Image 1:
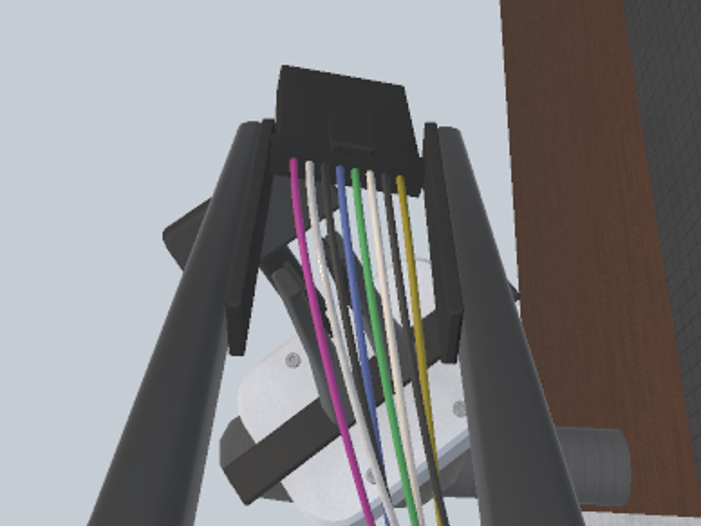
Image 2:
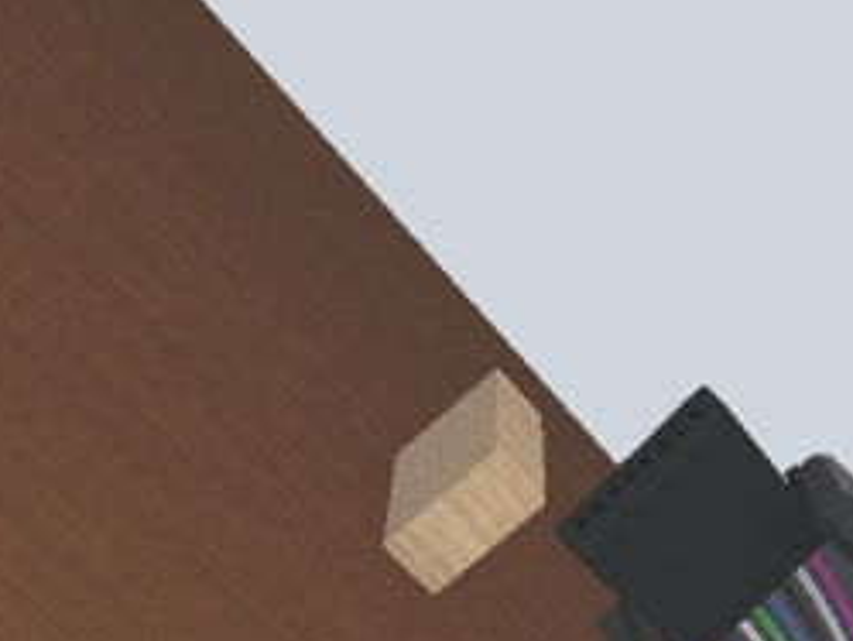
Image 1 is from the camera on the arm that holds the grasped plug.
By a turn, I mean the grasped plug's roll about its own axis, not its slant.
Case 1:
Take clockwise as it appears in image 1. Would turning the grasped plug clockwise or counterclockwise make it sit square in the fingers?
Counterclockwise
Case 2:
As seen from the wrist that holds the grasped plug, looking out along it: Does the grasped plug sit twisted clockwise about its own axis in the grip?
Yes
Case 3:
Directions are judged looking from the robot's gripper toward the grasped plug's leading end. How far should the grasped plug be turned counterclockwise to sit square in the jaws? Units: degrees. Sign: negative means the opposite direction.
11
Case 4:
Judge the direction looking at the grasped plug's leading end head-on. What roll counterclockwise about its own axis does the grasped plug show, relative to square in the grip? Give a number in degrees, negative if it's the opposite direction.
11
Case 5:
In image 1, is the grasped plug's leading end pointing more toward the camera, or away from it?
Away
